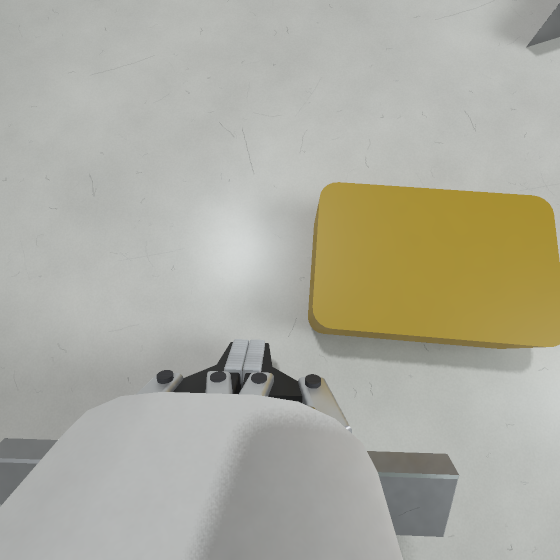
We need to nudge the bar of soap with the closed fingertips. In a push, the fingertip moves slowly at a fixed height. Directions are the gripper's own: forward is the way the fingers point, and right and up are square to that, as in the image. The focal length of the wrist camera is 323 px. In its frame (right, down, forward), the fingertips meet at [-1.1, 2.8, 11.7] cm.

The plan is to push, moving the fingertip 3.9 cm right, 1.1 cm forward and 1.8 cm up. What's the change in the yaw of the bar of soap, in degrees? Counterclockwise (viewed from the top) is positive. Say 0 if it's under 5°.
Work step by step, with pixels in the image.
The push goes from [249, 357] to [356, 301].
In the image, it goes mostly right.
The center of mass is at [422, 268].
The push's line passes through the center of mass.
Pushing right, through the center of mass, slides it with almost no turn.
Answer: 0
